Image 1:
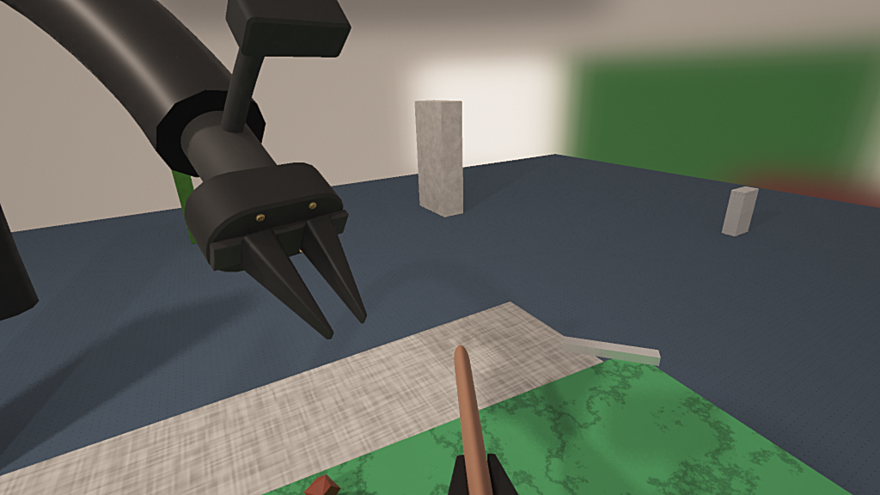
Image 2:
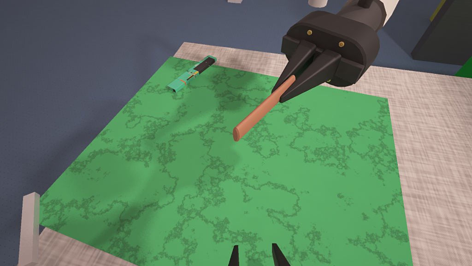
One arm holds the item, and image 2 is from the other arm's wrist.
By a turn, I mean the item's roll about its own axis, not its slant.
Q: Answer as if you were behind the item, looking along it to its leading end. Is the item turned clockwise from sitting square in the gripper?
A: no
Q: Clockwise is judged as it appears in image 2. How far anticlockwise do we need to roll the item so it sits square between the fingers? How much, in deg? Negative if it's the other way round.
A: 5.7
